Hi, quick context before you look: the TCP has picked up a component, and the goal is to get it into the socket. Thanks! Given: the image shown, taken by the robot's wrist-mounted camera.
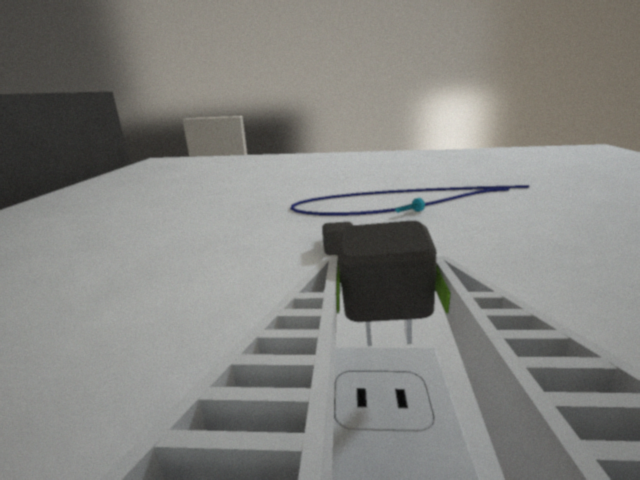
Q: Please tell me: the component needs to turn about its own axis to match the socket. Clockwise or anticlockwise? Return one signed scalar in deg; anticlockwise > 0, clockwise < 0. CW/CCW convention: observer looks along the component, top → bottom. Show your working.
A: Across its bottom, its midline runs from (367, 339) to (410, 337)
Matched to the socket, that would run from (367, 339) to (410, 337)
So it's rolled about 0°
Final answer: 0
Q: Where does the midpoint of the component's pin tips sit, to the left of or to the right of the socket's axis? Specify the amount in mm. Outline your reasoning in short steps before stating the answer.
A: Bottom at (388, 338), socket at (381, 397)
Gap along the axis ≈ 15.4 mm
Pushed straight in, it lands at (387, 375)
Its miss has a component of 5.3 px to the right
Scale that way ≈ 3.04 px/mm
Offset = 5.3 / 3.04 = 1.7 mm
Final answer: 1.7 mm right
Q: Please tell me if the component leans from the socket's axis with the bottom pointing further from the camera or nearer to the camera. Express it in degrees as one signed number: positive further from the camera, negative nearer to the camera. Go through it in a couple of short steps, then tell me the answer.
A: If it were straight, the component would be seen about 52° from end-on
It's seen about 44° from end-on
Its top leans 52 - 44 = 8° nearer to the camera, so its bottom points further from the camera
Final answer: +8
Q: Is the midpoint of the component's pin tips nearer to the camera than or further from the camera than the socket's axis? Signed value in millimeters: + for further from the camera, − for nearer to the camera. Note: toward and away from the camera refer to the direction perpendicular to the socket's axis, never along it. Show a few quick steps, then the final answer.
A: Bottom at (388, 338), socket at (381, 397)
Gap along the axis ≈ 15.4 mm
Pushed straight in, it lands at (387, 375)
Its miss has a component of 23.4 px further from the camera
Scale that way ≈ 2.23 px/mm
Offset = 23.4 / 2.23 = 10.5 mm
Final answer: +10.5
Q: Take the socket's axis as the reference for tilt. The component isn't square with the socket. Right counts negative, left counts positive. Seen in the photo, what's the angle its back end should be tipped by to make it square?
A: -3°
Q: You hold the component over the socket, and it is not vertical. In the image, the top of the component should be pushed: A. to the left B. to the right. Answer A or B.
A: B
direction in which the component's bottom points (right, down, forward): [0.13, 0.86, 0.50]
